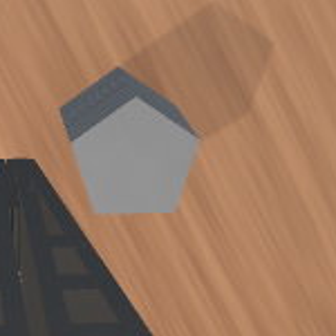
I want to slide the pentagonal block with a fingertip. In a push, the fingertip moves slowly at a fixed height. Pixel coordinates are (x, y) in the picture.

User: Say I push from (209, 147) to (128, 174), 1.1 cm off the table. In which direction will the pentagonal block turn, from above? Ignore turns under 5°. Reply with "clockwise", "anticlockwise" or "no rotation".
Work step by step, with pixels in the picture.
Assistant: In the picture, it goes mostly left.
The center of mass is at (125, 142). Projected to the push's height, it's at (123, 137).
The push's line passes below the center of mass.
Pushing left, below the center of mass, turns it clockwise.
Answer: clockwise
